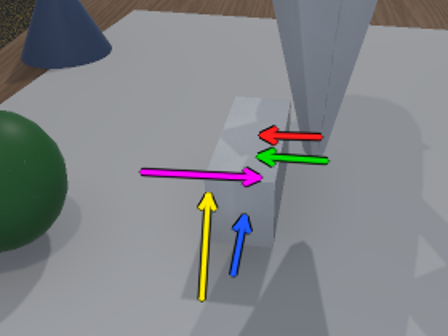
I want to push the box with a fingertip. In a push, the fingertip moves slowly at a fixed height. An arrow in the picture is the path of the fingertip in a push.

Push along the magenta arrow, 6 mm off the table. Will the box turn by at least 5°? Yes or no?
Yes
